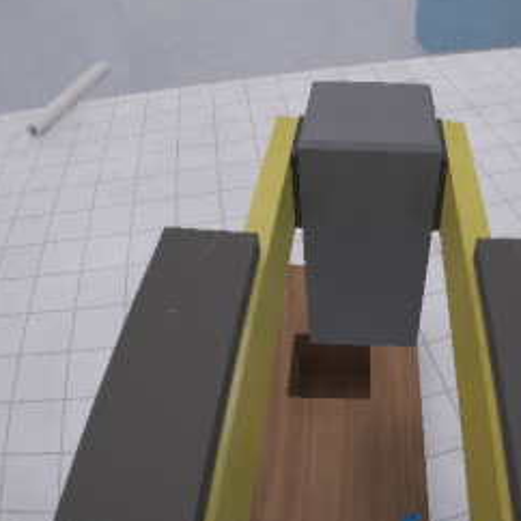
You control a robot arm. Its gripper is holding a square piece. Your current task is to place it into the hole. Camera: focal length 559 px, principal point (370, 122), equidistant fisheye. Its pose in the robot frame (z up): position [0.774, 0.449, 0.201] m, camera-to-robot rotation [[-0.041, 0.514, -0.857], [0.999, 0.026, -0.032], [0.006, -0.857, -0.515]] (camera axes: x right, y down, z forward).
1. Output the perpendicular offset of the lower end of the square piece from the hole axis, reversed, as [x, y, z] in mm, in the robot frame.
[-13.0, -12.6, 0.0]
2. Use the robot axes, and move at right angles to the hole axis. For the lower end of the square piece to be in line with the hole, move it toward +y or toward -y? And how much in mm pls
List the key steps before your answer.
Move to the right ≈ -11.2 mm, along [-0.11, 0.99, 0.00]
Move further from the camera ≈ 14.3 mm, along [-0.99, -0.11, 0.00]
y: -11.2 × 0.99 + 14.3 × -0.11 = -12.7 mm
Answer: 12.7 mm -y
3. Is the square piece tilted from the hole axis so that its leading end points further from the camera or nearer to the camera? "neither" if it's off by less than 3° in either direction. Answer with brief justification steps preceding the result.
Leading end at (364, 308)
50 mm back along its center line: (369, 159)
If it were straight, that would be at (364, 158)
The difference has a component of 0.3 px nearer to the camera
At about 2.63 px/mm, that's 0.3 / 2.63 = 0.1 mm
Its top leans asin(0.1 / 50) = 0° that way
Answer: neither
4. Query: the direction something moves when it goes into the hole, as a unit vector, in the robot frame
[0.00, 0.00, -1.00]
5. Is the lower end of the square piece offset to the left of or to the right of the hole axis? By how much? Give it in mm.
11.2 mm right
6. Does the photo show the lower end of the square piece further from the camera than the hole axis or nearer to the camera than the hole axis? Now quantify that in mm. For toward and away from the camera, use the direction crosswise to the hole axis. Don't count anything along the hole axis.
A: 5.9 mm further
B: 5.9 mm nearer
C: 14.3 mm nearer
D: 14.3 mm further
C
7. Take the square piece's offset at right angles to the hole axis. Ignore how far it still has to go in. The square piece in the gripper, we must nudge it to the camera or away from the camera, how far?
Away from the camera, 14.3 mm.
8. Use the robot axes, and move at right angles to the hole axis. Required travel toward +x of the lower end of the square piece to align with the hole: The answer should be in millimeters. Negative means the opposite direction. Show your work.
Move to the right ≈ -11.2 mm, along [-0.11, 0.99, 0.00]
Move further from the camera ≈ 14.3 mm, along [-0.99, -0.11, 0.00]
x: -11.2 × -0.11 + 14.3 × -0.99 = -12.9 mm
Answer: -12.9
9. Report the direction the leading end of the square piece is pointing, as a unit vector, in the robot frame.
[0.00, -0.02, -1.00]
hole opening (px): (330, 365)
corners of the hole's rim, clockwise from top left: (294, 333), (370, 334), (370, 399), (286, 397)
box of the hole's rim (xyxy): [286, 333, 370, 399]
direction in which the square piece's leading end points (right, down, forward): [-0.03, 0.86, 0.52]
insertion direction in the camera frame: [-0.01, 0.86, 0.51]
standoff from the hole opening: 48.3 mm
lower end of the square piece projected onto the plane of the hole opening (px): (364, 397)
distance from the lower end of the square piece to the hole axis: 18.2 mm
